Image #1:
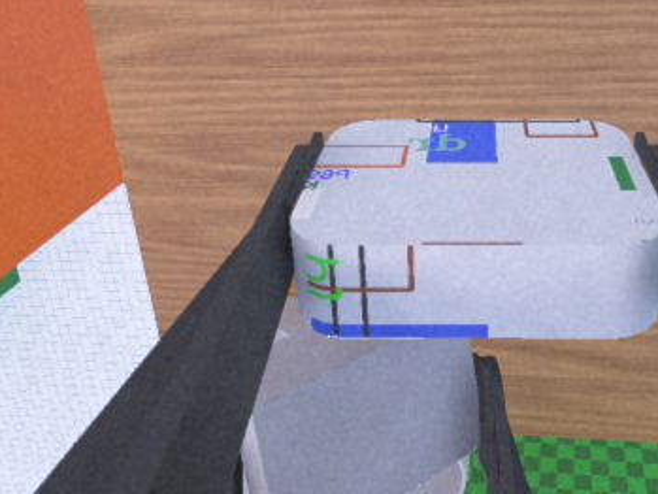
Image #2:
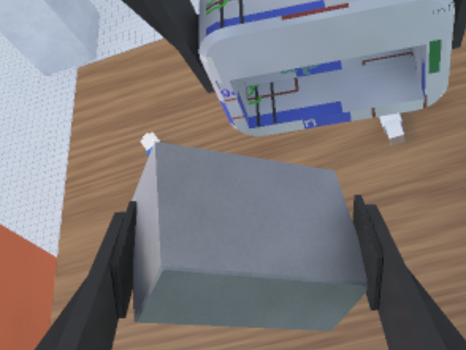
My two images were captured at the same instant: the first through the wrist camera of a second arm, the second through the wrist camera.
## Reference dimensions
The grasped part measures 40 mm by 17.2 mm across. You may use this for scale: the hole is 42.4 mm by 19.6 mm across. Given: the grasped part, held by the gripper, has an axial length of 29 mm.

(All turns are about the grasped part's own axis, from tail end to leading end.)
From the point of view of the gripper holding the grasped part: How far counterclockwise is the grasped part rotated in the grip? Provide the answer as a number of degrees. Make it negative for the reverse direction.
-22.5

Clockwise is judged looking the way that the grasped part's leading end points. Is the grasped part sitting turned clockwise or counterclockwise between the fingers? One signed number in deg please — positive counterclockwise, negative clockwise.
-22.5

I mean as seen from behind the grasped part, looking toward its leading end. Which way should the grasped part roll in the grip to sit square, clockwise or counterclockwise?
Counterclockwise
